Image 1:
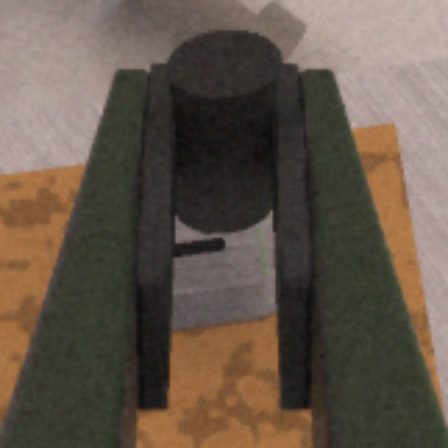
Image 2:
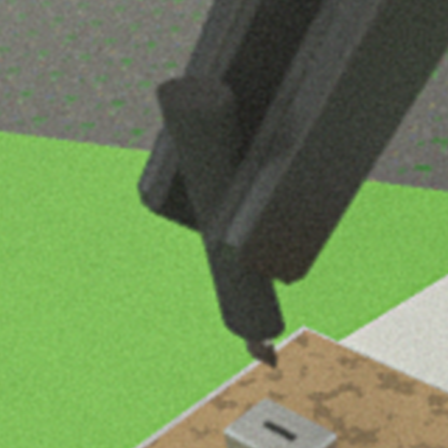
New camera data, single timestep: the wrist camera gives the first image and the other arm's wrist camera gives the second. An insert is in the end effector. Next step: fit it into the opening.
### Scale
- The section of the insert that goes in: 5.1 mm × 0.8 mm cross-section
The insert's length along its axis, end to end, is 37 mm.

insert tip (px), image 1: x=224, y=229
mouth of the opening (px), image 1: x=197, y=247
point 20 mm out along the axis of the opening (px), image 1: x=201, y=204
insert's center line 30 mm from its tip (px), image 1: x=224, y=99
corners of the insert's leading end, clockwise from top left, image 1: x=202, y=228, x=245, y=223, x=246, y=230, x=203, y=235
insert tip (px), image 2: x=263, y=360
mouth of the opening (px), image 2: x=279, y=430
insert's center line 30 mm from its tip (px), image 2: x=209, y=154
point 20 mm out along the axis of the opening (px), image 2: x=267, y=303
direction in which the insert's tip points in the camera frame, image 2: [0.15, 0.69, 0.71]
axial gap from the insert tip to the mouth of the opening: 0.010 m
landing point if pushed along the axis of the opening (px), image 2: x=269, y=421
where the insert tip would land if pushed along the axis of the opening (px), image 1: x=221, y=250

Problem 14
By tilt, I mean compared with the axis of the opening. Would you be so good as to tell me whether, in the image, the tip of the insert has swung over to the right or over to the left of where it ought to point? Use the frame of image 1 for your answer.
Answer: It has swung 2° over to the right.

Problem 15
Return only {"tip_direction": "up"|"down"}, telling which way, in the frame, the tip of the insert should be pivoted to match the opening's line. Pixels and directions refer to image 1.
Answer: {"tip_direction": "up"}

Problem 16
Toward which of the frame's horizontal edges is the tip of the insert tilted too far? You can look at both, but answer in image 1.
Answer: Toward the bottom edge

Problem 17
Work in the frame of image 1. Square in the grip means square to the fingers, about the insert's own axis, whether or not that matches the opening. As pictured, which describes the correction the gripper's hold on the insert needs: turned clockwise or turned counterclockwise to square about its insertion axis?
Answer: It needs to be turned clockwise.

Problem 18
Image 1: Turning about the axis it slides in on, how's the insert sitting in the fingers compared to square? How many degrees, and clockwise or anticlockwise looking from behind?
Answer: 7 degrees anticlockwise
